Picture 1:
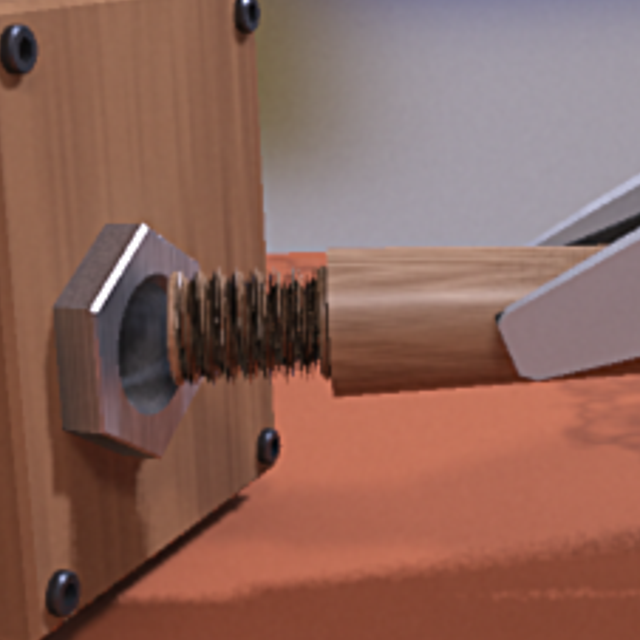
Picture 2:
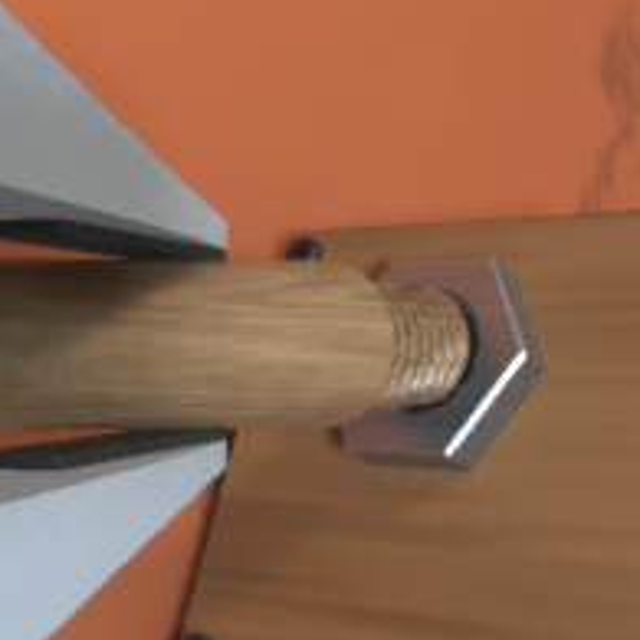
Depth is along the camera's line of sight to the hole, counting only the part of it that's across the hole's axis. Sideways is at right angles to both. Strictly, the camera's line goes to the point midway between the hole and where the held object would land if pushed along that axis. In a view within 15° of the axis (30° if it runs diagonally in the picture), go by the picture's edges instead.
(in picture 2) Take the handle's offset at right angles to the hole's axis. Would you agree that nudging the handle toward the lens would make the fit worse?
Yes
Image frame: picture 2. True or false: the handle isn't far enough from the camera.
True
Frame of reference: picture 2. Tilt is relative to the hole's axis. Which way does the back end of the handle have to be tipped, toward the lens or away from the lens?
Away from the lens
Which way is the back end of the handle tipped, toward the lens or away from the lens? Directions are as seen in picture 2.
Toward the lens
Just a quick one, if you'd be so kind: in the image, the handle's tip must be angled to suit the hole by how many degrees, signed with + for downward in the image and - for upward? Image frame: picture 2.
+20°
